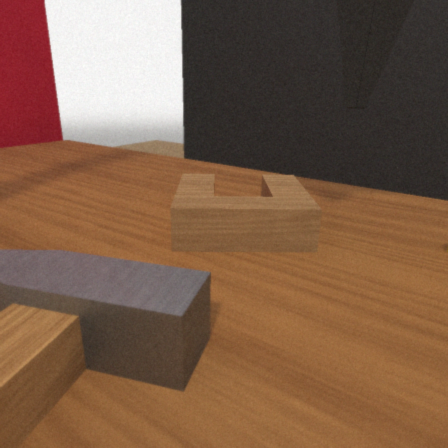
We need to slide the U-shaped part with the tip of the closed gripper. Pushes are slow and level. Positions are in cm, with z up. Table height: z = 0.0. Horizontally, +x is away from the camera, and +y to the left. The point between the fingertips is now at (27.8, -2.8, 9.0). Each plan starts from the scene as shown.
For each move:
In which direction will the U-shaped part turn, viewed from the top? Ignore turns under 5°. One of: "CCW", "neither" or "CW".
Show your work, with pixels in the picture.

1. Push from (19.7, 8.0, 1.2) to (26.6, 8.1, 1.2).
Center of mass: (241, 210)
Path: (176, 269) to (186, 222)
Looking along the push, its line passes 3.9 cm left of the center of mass.
Pushing on the left turns it clockwise.
Answer: CW

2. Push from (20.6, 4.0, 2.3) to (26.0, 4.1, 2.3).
Center of mass: (241, 210)
Path: (253, 244) to (245, 211)
Looking along the push, its line passes 0.1 cm right of the center of mass.
That leaves almost no lever to turn it.
Answer: neither

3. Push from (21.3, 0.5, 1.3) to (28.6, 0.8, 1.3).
Center of mass: (241, 210)
Path: (314, 257) to (288, 213)
Looking along the push, its line passes 3.5 cm right of the center of mass.
Pushing on the right turns it counterclockwise.
Answer: CCW

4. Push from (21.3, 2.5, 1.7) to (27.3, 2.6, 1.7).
Center of mass: (241, 210)
Path: (280, 249) to (266, 213)
Looking along the push, its line passes 1.6 cm right of the center of mass.
Pushing on the right turns it counterclockwise.
Answer: CCW

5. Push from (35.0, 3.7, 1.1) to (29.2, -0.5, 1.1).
Center of mass: (241, 210)
Path: (245, 191) to (304, 213)
Looking along the push, its line passes 4.2 cm left of the center of mass.
Pushing on the left turns it clockwise.
Answer: CW
